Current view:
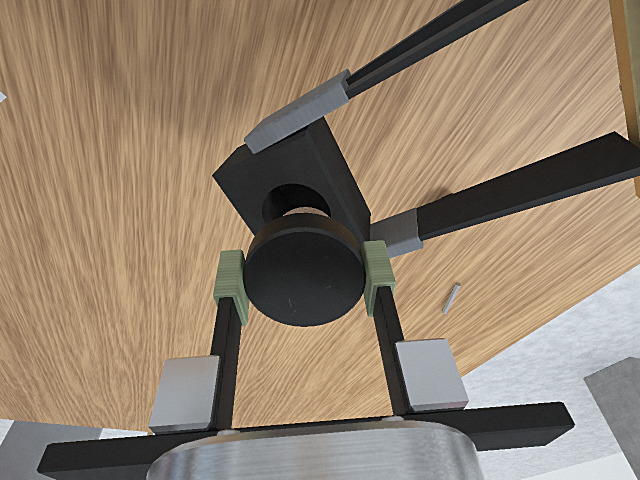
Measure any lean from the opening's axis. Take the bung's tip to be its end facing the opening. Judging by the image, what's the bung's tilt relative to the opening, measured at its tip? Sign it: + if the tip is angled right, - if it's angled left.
-7°
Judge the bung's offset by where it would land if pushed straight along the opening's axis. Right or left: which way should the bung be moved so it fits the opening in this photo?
left
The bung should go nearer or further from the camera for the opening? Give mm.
Nearer, 1.7 mm.
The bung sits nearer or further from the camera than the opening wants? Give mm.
Further, 1.7 mm.
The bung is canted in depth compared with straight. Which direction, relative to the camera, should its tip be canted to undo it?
Toward the camera
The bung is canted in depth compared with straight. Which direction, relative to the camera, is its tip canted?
Away from the camera
